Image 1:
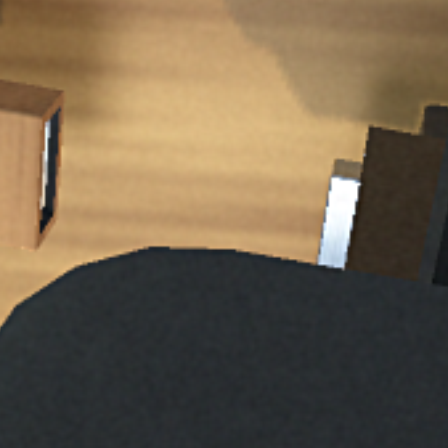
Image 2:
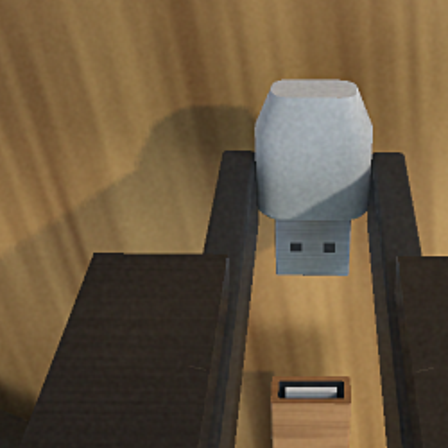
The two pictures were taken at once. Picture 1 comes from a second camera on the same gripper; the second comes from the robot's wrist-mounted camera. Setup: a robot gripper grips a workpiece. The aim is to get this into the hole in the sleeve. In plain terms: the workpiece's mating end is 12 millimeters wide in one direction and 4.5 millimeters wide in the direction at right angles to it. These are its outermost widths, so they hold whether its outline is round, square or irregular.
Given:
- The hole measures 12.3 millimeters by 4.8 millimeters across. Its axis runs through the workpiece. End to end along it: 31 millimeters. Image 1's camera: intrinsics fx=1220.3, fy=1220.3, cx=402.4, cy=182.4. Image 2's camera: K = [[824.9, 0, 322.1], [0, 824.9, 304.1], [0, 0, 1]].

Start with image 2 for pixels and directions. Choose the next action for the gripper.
It's lined up and straight, so slide it straight in.
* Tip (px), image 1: (323, 219)
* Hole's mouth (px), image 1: (50, 170)
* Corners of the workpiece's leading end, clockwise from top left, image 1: (335, 156), (317, 260), (313, 281), (330, 175)
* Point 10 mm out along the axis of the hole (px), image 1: (149, 188)
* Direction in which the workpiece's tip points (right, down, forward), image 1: [-0.98, -0.17, -0.04]
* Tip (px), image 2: (312, 268)
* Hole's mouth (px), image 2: (311, 389)
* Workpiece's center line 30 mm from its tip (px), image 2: (314, 98)
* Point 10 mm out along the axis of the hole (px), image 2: (311, 348)
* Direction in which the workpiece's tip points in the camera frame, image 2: [-0.02, 0.79, 0.61]
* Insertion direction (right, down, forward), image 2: [-0.01, 0.79, 0.61]
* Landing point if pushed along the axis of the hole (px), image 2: (311, 389)
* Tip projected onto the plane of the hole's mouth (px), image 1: (49, 171)
